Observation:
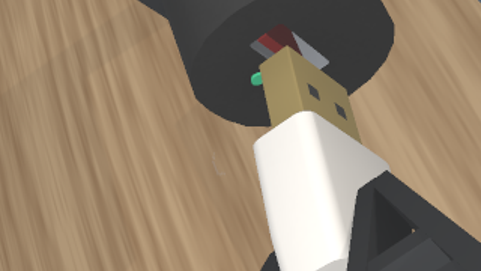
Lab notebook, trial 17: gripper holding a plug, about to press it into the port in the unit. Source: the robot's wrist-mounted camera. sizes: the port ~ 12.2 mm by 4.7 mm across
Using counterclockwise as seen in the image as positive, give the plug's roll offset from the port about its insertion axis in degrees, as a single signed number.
5
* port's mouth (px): (291, 54)
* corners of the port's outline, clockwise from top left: (248, 45), (280, 22), (330, 62), (300, 82)
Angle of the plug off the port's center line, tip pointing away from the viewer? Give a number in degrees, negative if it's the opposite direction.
8
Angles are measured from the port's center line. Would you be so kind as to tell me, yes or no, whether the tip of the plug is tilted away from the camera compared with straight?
Yes
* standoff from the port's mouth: 3.2 mm
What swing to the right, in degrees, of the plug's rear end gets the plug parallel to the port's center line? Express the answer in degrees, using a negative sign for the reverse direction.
7
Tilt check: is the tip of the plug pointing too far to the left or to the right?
right
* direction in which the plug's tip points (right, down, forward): [-0.24, -0.86, 0.45]
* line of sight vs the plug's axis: 48°
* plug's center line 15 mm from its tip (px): (328, 174)
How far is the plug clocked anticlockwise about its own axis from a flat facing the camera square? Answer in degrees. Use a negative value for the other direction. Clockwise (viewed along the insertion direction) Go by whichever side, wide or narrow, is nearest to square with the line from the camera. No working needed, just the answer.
29
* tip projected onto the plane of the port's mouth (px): (294, 57)
